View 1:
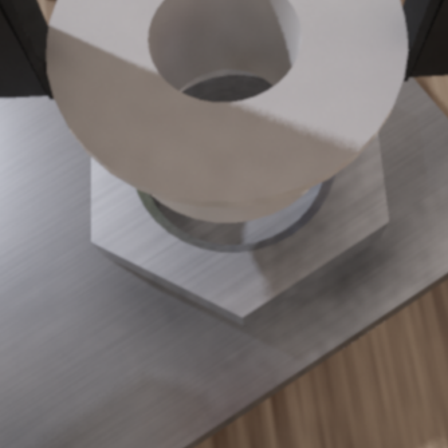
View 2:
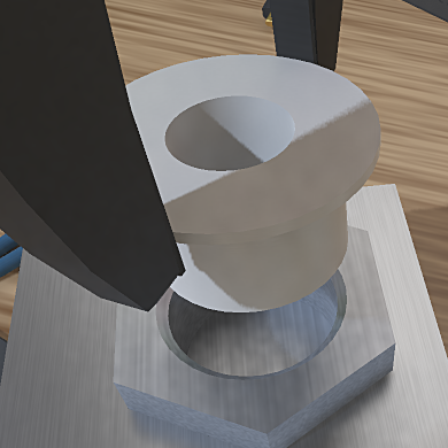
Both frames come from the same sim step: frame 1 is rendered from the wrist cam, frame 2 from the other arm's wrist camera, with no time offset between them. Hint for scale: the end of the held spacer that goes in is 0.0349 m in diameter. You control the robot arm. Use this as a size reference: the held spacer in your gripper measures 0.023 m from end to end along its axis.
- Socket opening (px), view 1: x=232, y=152
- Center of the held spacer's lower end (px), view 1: x=227, y=122
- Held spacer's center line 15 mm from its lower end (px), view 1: x=225, y=71
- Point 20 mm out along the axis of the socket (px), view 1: x=225, y=104
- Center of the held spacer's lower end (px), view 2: x=253, y=240
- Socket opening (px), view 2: x=252, y=299
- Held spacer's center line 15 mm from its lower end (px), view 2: x=239, y=174
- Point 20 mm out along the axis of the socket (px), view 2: x=239, y=231
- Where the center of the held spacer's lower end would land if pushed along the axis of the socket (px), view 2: x=264, y=302
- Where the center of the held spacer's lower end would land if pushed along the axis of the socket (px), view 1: x=233, y=165

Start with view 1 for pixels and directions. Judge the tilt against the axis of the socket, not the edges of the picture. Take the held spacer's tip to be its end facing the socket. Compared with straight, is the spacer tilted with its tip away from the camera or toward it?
It's tilted with its tip toward the camera.

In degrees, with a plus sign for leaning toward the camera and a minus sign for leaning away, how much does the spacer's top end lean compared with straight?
-3°

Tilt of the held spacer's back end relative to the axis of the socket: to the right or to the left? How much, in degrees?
Right, 3 degrees

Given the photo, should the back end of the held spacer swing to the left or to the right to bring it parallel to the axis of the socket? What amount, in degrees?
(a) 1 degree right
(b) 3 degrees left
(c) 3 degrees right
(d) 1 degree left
b

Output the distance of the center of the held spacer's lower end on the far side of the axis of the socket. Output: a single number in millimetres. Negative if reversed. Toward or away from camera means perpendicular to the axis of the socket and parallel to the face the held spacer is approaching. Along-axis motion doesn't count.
-3

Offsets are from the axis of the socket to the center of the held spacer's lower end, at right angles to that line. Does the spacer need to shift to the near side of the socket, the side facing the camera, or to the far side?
far

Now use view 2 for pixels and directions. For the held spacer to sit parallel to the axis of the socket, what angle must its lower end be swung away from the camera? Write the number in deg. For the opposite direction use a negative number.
4

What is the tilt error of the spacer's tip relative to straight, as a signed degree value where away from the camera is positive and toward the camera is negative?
-4°
